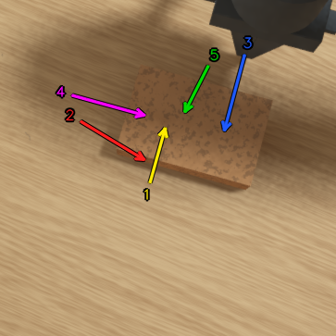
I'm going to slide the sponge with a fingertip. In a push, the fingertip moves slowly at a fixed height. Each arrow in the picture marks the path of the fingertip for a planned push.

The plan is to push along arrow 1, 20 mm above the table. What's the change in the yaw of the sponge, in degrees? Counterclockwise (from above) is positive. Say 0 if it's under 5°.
-16
